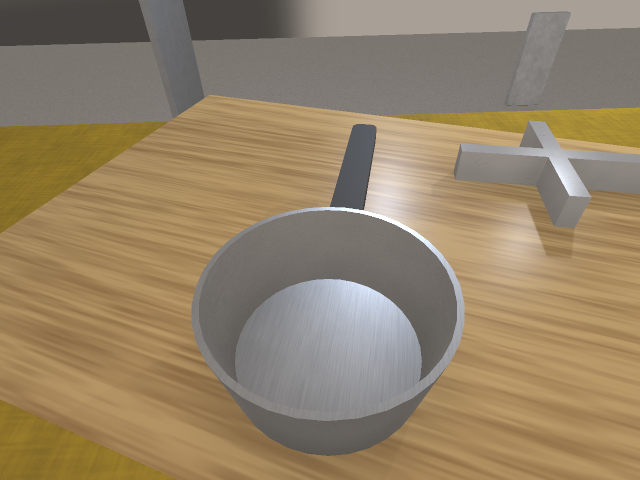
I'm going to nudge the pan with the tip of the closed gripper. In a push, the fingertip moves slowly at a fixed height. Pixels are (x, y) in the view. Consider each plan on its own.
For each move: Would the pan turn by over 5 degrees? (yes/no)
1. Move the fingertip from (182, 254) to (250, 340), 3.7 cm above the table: yes
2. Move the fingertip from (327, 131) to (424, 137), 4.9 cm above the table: yes
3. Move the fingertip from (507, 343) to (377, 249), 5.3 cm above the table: yes
